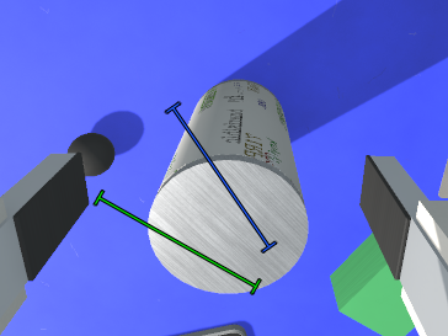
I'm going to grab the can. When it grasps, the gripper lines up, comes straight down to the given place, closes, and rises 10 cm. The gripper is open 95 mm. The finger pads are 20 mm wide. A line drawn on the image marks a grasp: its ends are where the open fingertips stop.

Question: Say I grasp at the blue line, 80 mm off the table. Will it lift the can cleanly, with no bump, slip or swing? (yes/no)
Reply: yes
